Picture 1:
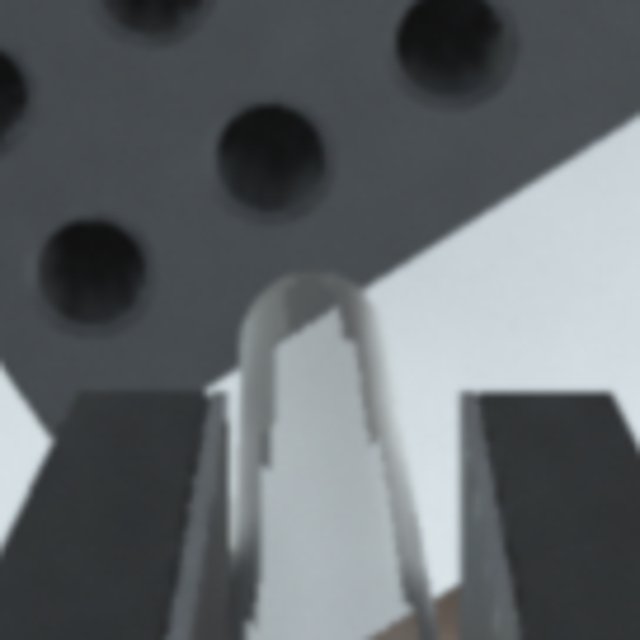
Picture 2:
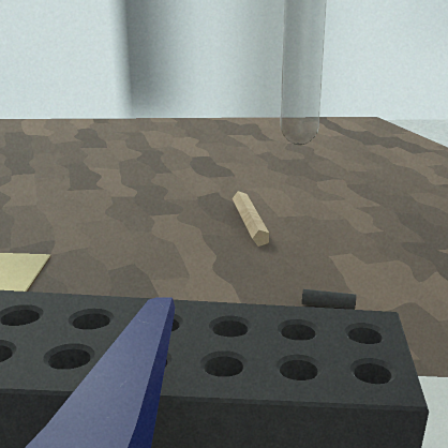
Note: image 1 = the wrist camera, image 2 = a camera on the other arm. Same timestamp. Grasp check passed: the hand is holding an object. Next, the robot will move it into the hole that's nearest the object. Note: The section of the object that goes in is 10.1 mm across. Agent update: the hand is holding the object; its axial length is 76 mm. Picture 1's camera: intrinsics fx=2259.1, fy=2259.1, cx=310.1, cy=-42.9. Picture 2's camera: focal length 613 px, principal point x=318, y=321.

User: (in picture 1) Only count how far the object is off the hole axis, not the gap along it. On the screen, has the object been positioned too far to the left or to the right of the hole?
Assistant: It has been positioned too far to the right.

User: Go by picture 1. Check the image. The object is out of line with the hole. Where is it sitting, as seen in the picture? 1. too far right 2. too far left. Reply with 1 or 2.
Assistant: 1

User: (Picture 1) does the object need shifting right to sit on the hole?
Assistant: no
